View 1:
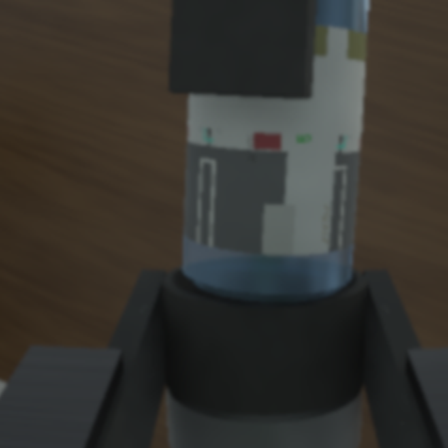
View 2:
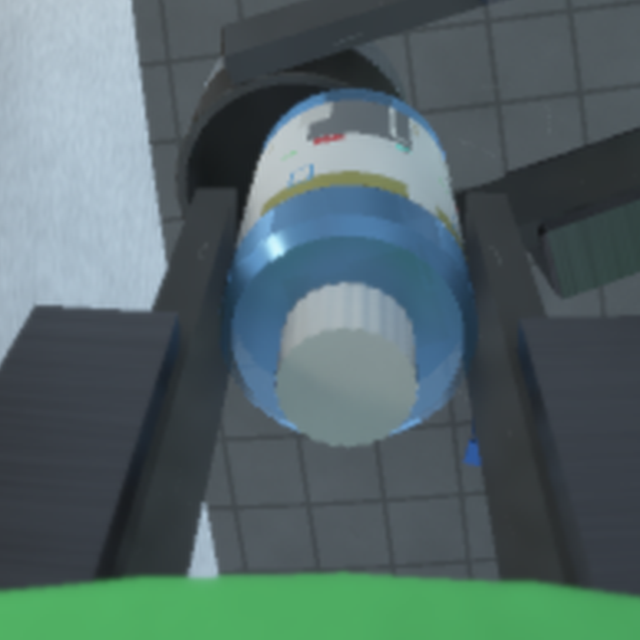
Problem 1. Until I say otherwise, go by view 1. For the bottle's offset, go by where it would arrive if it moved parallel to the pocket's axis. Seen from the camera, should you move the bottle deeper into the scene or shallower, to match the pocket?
Deeper

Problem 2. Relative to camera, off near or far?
Near

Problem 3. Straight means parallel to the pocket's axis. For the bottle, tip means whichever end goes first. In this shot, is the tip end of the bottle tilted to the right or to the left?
It's tilted to the left.

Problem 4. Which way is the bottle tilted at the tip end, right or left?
Left

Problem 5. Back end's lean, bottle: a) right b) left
a
